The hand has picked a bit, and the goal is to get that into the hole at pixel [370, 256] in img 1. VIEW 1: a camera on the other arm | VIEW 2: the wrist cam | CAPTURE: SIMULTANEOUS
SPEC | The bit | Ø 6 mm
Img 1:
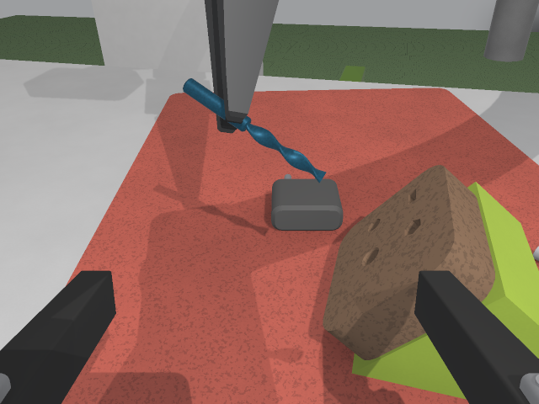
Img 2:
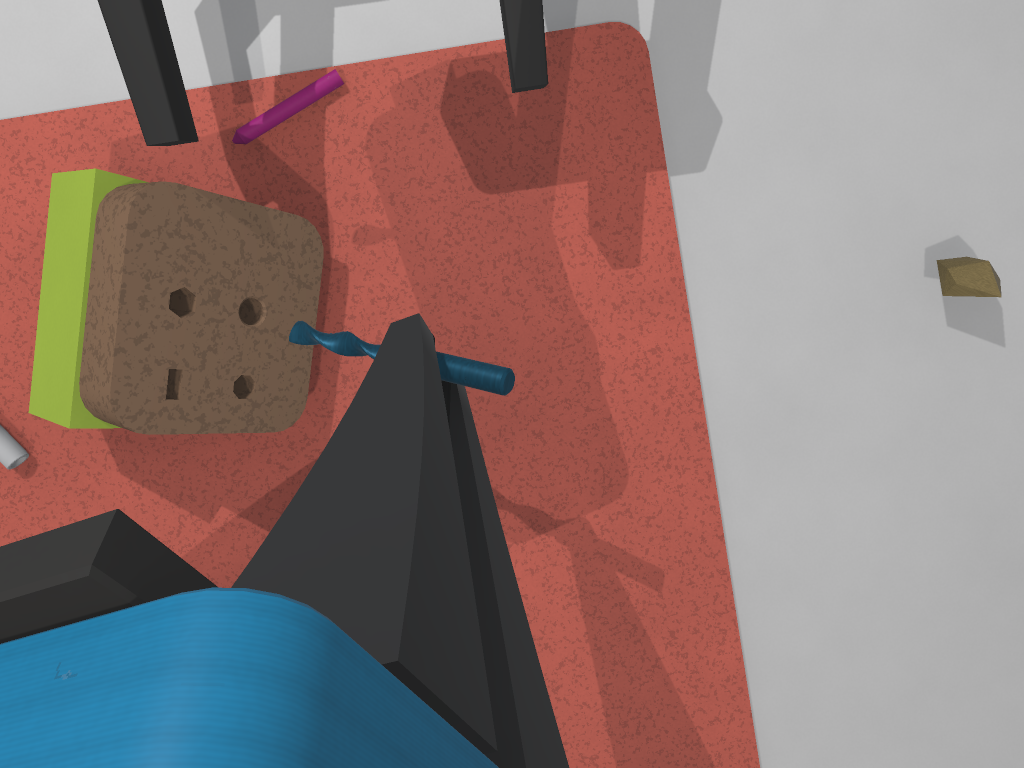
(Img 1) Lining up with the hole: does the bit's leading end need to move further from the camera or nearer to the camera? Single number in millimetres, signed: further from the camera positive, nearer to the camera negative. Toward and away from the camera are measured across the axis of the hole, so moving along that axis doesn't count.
+2.0
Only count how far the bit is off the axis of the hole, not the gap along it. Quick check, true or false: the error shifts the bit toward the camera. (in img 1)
True
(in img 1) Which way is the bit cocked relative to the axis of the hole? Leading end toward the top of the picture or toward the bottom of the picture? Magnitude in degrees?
up, 6.2 degrees
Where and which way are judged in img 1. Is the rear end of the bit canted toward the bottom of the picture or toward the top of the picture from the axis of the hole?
down
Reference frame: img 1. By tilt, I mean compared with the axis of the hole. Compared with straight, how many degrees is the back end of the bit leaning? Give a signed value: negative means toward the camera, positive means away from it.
+8.6°
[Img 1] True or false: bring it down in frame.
True
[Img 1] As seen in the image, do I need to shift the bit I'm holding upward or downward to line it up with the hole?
downward
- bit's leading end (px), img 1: [322, 177]
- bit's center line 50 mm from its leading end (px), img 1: [213, 102]
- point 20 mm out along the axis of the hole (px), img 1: [332, 224]
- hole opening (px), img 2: [252, 311]
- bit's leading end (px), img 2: [295, 331]
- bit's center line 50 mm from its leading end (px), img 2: [461, 371]
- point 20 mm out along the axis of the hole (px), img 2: [294, 316]
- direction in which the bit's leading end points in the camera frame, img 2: [-0.87, -0.21, 0.46]
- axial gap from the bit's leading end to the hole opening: 35.5 mm
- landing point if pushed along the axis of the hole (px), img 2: [217, 320]
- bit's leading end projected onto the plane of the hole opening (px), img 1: [391, 236]
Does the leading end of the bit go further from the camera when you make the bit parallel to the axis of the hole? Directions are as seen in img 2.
yes
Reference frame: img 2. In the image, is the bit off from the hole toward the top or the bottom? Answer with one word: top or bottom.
bottom
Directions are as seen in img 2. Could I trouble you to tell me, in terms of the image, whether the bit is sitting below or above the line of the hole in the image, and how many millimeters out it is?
Below, 3.8 mm
